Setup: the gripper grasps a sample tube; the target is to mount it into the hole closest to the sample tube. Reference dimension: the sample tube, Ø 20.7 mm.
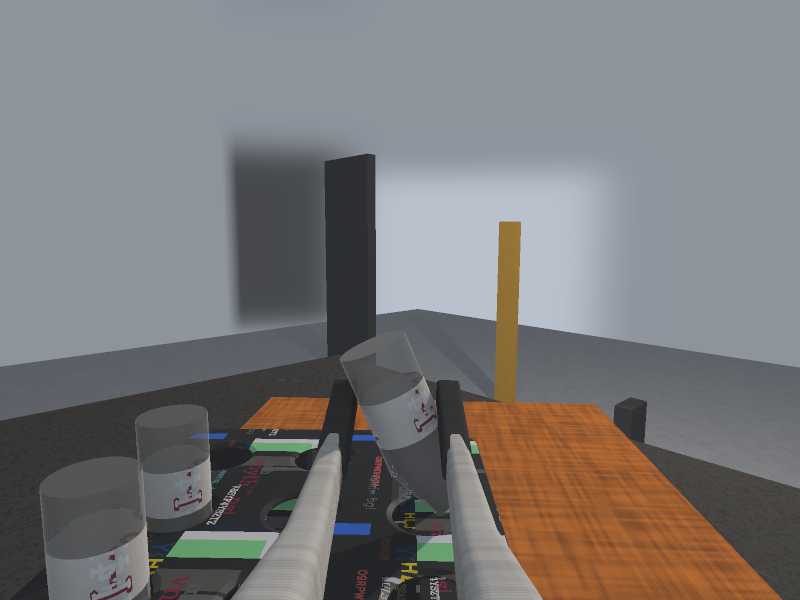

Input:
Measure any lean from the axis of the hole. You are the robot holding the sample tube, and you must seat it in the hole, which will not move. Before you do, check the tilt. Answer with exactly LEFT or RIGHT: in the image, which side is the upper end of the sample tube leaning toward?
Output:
LEFT
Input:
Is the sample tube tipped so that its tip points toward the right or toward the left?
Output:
Its tip points toward the right.
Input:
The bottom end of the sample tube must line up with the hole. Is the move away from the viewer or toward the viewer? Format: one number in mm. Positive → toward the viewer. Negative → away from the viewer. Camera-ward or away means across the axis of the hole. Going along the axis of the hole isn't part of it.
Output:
-3.5
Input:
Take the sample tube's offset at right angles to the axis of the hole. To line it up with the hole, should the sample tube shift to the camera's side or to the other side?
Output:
the other side
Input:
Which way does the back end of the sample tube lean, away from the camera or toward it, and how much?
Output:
Toward the camera, 3 degrees.
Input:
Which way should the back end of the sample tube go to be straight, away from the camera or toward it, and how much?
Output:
Away from the camera, 3 degrees.
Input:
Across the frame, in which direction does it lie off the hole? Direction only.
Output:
right
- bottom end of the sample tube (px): [443, 510]
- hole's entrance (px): [427, 512]
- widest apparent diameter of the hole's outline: 70 px
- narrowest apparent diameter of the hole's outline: 38 px
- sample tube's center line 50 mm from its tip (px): [381, 366]
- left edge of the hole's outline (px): [392, 511]
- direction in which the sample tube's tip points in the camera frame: [0.38, 0.91, 0.14]
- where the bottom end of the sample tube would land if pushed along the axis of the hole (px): [443, 519]
